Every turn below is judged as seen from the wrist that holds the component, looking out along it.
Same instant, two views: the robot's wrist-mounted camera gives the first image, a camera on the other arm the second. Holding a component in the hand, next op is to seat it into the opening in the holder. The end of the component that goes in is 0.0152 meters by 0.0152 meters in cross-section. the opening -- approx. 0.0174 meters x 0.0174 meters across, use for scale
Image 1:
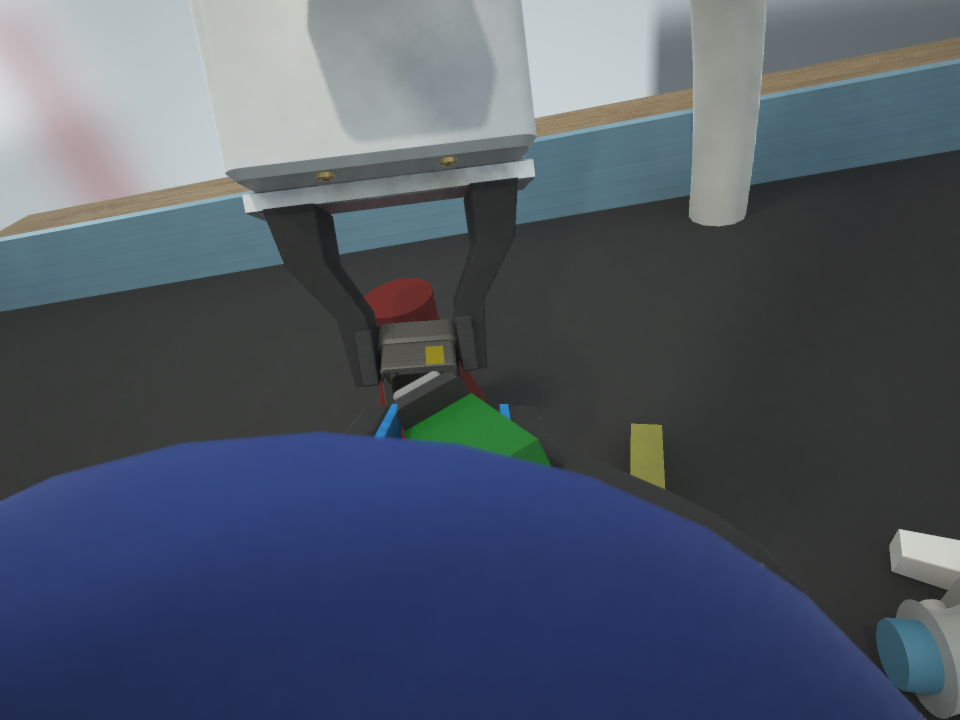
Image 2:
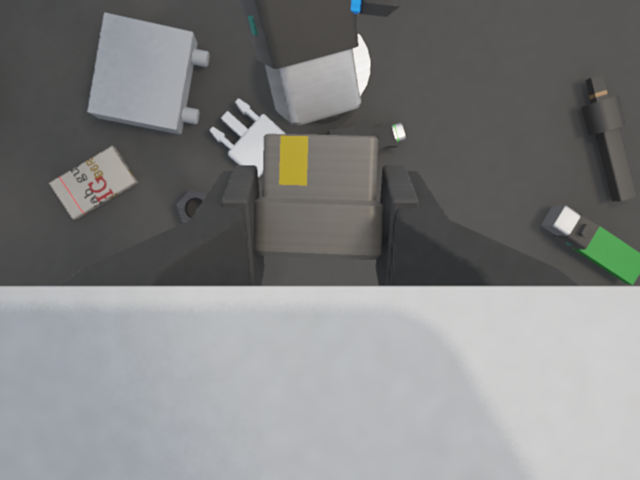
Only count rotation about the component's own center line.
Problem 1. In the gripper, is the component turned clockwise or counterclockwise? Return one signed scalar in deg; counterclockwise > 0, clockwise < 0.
27
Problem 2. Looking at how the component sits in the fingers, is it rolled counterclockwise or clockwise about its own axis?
Counterclockwise
